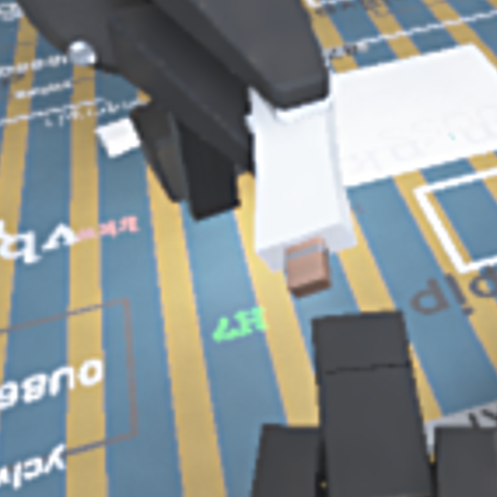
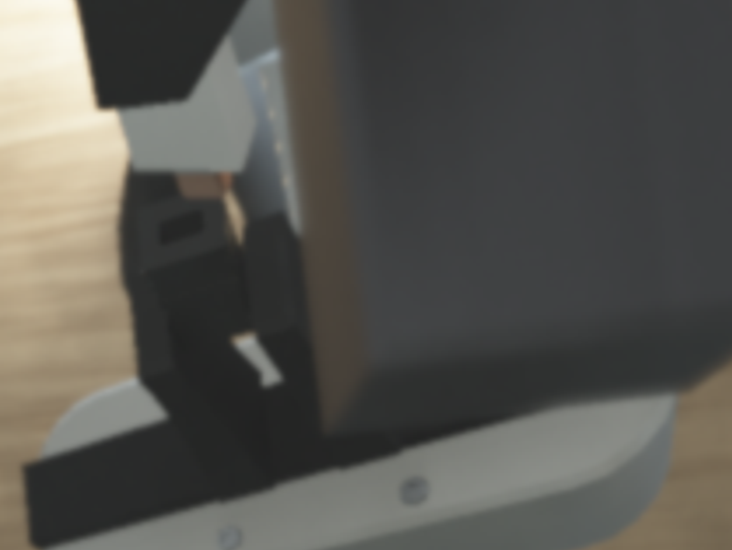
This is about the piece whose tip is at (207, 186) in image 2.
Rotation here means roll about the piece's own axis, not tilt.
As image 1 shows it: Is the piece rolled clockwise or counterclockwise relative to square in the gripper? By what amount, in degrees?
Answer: 22 deg counterclockwise
